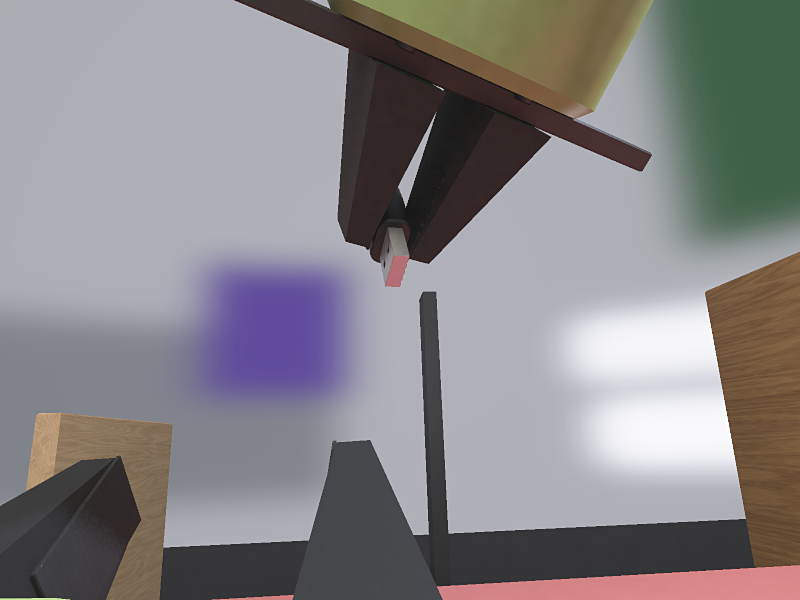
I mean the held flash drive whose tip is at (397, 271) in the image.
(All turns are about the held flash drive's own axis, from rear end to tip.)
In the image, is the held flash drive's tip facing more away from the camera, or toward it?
toward

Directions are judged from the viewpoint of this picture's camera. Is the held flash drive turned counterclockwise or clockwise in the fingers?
counterclockwise
